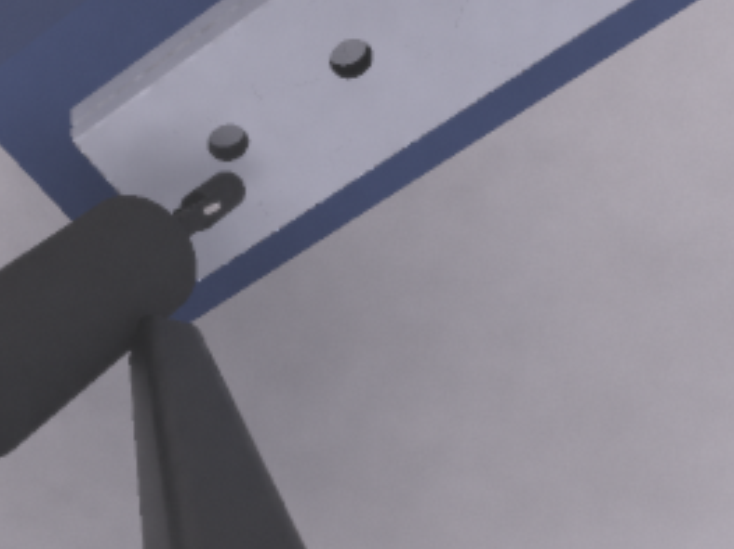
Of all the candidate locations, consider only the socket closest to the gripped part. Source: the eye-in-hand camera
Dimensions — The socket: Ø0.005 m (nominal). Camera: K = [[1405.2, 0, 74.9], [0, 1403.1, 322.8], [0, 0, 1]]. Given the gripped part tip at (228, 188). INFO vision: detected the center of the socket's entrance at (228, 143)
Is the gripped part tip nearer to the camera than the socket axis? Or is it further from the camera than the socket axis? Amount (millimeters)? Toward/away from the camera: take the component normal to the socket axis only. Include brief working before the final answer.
Leading end at (228, 188), socket at (228, 143)
Gap along the axis ≈ 11.2 mm
Pushed straight in, it lands at (217, 141)
Its miss has a component of 3.8 px nearer to the camera
Scale that way ≈ 7.36 px/mm
Offset = 3.8 / 7.36 = 0.5 mm
=> nearer, 0.5 mm
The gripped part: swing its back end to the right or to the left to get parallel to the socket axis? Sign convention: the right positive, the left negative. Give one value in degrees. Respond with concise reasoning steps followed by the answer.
Leading end at (228, 188)
30 mm back along its center line: (97, 287)
If it were straight, that would be at (263, 346)
The difference has a component of 148.3 px to the left
At about 10.44 px/mm, that's 148.3 / 10.44 = 14.2 mm
Its back end leans asin(14.2 / 30) = 28° that way, so its leading end points to the right
=> 28
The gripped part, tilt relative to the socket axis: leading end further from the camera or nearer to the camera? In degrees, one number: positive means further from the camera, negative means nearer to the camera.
17
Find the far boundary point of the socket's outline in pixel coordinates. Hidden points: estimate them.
(232, 160)
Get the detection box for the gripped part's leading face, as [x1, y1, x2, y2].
[210, 170, 246, 207]
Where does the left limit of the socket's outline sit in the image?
(207, 148)
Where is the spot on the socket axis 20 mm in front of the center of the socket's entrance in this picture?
(249, 231)
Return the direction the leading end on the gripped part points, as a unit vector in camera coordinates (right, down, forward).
[0.50, -0.39, 0.77]
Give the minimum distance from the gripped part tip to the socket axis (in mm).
1.3 mm
